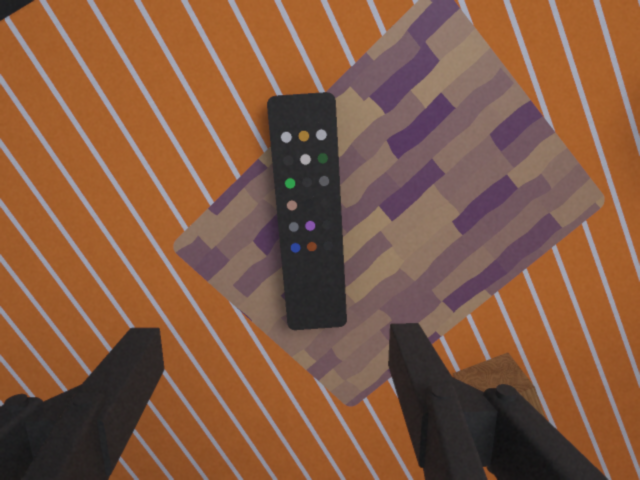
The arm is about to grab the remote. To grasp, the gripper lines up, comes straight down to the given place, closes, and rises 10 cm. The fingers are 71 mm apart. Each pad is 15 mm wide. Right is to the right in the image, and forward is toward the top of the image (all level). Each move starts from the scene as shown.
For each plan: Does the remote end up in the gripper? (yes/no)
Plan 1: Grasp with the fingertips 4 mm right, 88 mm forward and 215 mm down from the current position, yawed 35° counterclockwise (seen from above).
no
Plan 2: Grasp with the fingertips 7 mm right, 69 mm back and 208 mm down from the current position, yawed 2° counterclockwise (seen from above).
yes
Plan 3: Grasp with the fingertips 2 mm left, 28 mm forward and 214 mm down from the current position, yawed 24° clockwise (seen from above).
no
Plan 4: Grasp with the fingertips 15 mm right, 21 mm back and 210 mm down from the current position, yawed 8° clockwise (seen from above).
yes
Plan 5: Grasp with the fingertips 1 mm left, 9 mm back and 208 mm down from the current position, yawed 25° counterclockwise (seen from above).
no
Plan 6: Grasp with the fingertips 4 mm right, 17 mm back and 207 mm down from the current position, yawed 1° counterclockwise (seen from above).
yes
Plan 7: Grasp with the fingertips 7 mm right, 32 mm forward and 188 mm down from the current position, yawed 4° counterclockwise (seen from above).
no
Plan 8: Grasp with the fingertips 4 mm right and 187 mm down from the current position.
no
